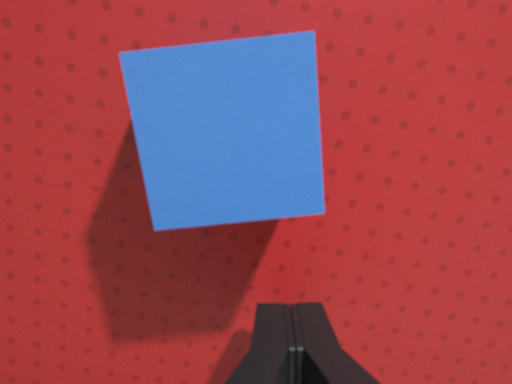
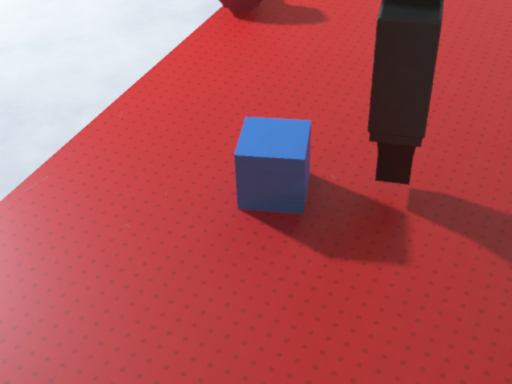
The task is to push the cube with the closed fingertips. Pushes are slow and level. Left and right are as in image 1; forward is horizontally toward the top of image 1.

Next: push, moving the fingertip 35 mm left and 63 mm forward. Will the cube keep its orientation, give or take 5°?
No

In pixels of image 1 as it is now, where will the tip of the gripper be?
(162, 126)

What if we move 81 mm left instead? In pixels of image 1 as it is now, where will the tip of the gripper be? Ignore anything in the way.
(28, 329)

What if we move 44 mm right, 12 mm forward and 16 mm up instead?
(458, 327)
